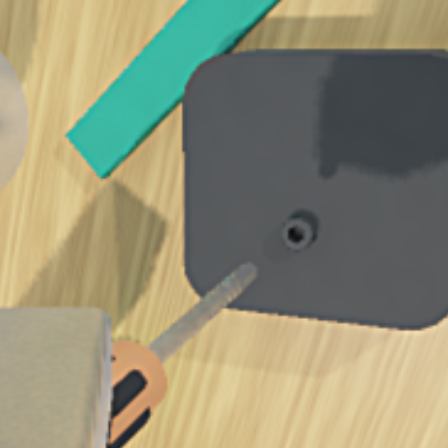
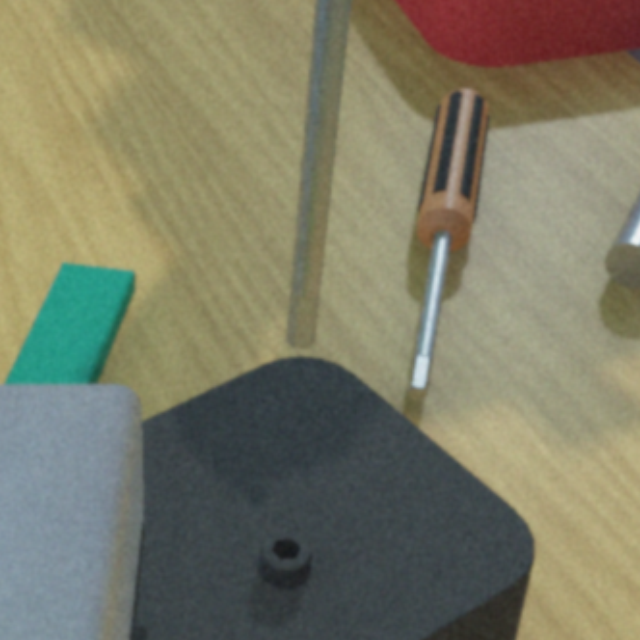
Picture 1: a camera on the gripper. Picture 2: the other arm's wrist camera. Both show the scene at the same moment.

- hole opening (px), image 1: x=296, y=234
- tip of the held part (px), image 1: x=249, y=270
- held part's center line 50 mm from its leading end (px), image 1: x=153, y=356
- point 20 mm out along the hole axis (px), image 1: x=271, y=252
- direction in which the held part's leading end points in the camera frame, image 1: [0.42, -0.35, 0.84]
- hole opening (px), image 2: x=286, y=549
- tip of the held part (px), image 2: x=300, y=341
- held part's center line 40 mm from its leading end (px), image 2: x=324, y=95
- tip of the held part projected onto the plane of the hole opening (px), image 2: x=291, y=538
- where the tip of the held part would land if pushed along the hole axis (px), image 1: x=304, y=230
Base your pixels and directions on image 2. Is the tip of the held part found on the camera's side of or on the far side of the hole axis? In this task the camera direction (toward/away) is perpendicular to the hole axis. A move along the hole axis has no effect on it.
far side
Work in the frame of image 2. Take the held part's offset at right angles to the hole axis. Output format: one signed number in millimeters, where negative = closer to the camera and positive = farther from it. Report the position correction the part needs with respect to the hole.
-2
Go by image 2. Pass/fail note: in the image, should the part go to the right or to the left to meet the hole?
To the left
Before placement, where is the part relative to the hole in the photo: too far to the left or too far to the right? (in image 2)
It's too far to the right.
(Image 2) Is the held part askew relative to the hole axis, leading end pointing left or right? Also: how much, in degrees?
left, 2°
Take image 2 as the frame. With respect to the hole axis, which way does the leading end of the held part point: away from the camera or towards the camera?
away
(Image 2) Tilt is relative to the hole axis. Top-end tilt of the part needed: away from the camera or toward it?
The top end needs tilting 2° away from the camera.
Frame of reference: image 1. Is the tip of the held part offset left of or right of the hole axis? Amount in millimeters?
right, 2 mm
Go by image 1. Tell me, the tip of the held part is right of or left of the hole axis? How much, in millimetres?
right, 2 mm
